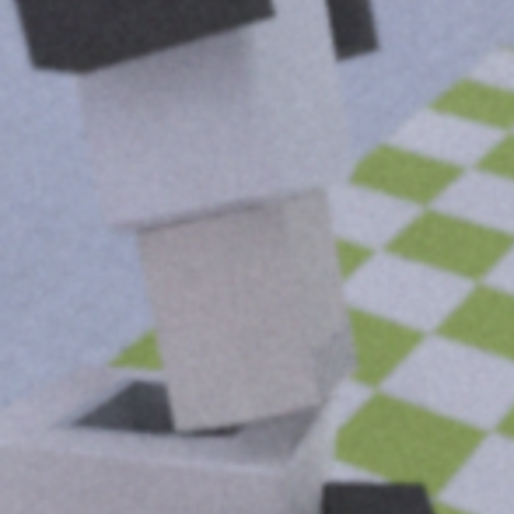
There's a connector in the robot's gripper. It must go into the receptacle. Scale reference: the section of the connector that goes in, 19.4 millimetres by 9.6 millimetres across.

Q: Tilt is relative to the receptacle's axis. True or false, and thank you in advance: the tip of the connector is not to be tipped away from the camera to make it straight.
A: False
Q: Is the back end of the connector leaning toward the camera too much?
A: No
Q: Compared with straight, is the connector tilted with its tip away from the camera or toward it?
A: It's tilted with its tip toward the camera.
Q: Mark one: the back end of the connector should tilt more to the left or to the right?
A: right
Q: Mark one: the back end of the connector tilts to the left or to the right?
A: left
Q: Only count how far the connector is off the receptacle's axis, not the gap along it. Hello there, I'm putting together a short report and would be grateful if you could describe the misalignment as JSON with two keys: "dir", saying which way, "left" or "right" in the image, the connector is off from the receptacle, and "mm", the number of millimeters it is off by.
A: {"dir": "right", "mm": 8}
